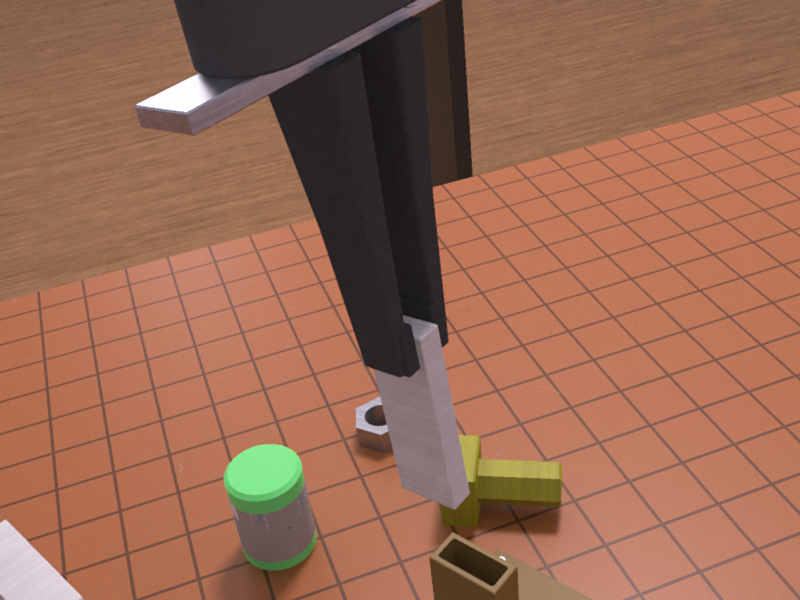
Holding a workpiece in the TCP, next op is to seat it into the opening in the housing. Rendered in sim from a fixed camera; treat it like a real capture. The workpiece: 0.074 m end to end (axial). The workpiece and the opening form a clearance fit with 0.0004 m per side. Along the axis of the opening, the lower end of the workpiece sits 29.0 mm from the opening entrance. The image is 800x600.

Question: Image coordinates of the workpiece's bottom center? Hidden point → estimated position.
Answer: [435, 491]

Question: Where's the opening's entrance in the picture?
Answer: [472, 561]

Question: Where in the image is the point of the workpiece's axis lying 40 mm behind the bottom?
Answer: [417, 405]

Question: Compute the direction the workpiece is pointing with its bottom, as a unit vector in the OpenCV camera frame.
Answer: [0.18, 0.84, 0.52]

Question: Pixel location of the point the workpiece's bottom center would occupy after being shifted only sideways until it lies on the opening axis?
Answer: [468, 508]

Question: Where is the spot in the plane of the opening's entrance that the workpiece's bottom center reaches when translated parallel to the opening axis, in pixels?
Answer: [441, 544]

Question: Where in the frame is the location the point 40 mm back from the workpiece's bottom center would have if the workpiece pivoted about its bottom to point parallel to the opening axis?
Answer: [426, 409]

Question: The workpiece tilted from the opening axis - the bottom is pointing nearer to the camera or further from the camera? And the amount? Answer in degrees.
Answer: nearer, 4.1°

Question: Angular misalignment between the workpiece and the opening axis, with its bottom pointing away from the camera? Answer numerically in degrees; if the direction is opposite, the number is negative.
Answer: -4.1

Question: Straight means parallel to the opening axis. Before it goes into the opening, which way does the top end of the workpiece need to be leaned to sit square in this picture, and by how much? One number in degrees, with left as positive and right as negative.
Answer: -4.7°

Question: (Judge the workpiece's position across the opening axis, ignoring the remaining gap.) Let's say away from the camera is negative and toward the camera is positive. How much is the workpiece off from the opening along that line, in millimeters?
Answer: -9.4 mm
